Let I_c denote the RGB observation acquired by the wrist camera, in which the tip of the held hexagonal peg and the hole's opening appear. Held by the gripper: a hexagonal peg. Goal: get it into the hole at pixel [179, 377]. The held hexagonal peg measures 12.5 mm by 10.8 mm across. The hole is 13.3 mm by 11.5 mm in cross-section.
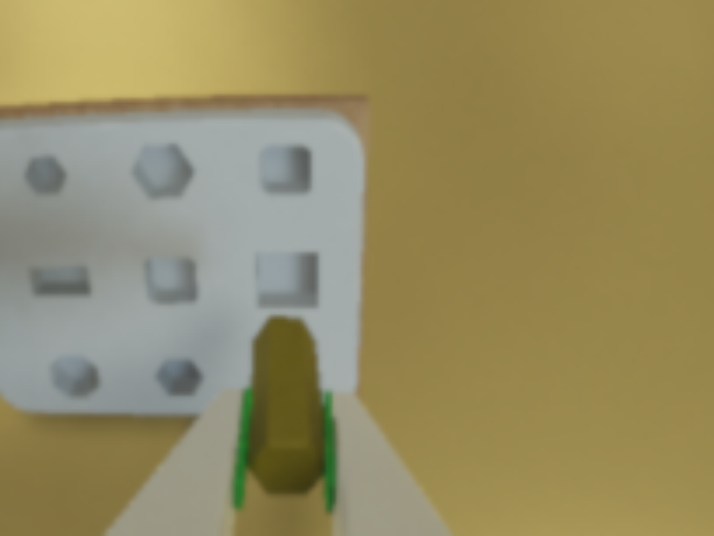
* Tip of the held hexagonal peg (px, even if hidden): [284, 338]
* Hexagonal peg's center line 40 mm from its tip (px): [288, 465]
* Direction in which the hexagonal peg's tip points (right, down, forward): [-0.01, -0.49, 0.87]
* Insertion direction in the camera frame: [0.03, -0.49, 0.87]
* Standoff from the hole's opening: 39.5 mm
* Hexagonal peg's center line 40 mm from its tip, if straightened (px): [278, 466]
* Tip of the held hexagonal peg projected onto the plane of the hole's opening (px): [288, 256]

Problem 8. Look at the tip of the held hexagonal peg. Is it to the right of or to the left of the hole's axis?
Right

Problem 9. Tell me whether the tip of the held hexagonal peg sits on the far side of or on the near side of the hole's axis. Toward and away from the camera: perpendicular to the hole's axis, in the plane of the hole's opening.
Near side

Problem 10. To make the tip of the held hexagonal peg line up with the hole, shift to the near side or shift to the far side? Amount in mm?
Far side, 39.1 mm

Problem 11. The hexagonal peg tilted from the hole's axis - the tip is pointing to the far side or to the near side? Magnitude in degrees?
Far side, 1 degree

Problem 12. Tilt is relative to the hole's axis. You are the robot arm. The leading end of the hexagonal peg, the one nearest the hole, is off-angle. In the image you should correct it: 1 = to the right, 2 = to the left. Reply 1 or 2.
1

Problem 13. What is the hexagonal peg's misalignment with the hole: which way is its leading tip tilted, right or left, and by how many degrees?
Left, 2 degrees

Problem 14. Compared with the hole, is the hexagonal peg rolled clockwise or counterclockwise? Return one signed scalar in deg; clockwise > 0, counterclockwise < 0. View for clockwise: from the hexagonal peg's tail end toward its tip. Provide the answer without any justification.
2
